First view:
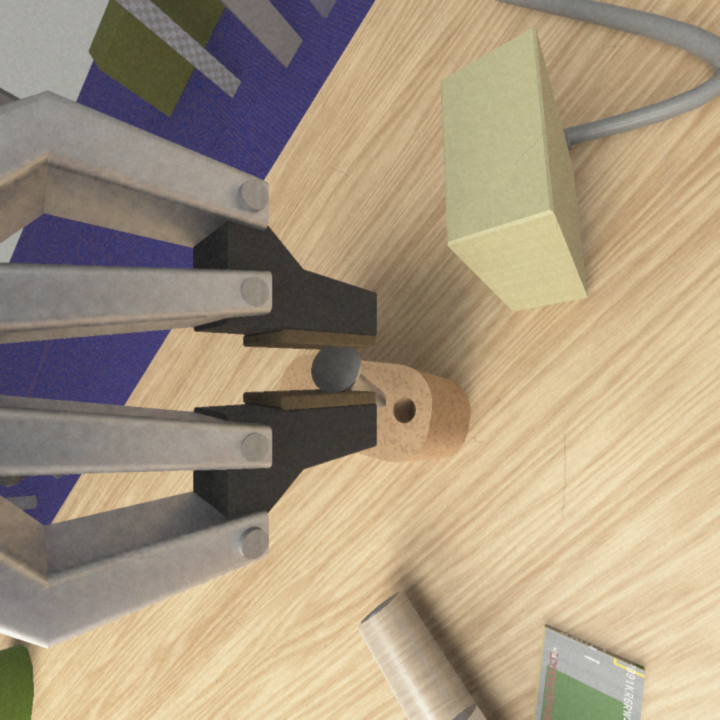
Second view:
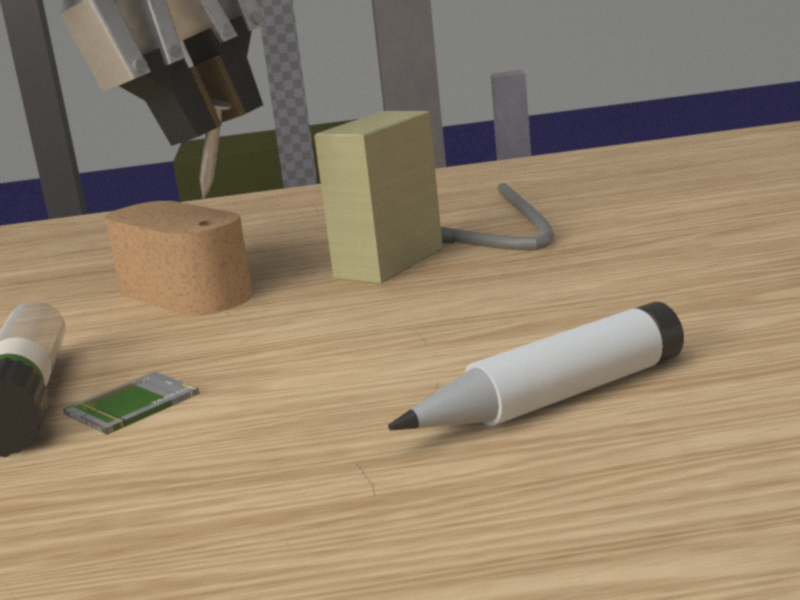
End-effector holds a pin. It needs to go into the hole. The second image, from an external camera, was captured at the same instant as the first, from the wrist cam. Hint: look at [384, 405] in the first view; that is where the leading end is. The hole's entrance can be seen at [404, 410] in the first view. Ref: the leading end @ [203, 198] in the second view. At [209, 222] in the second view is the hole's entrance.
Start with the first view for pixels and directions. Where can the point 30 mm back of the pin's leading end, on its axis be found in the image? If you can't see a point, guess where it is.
[345, 375]

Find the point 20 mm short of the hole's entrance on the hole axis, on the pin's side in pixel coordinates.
[366, 405]

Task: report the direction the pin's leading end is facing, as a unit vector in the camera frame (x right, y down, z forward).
[0.34, 0.30, 0.89]

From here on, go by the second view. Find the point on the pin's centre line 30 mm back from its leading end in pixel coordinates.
[214, 118]

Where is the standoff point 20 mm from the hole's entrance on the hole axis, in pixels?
[199, 168]

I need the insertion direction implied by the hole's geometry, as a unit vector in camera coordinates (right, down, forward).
[0.11, 0.94, 0.33]

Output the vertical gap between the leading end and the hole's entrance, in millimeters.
9 mm

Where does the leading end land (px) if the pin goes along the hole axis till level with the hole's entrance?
[207, 221]

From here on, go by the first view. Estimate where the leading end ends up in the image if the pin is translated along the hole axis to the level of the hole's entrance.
[400, 407]

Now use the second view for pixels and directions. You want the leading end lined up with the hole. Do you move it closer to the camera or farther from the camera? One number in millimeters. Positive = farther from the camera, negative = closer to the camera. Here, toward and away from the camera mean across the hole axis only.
-2

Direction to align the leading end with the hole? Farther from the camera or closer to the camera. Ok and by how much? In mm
closer, 2 mm

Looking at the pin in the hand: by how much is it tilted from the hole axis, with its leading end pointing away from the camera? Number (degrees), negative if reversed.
6

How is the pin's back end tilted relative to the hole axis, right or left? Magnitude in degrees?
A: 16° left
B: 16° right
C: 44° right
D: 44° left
B

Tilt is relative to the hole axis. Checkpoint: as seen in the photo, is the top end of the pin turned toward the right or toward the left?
right

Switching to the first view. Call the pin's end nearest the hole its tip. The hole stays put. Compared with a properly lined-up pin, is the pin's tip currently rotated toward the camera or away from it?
The tip is rotated 14° away from the camera.

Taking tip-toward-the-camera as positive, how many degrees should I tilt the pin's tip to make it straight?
14 degrees
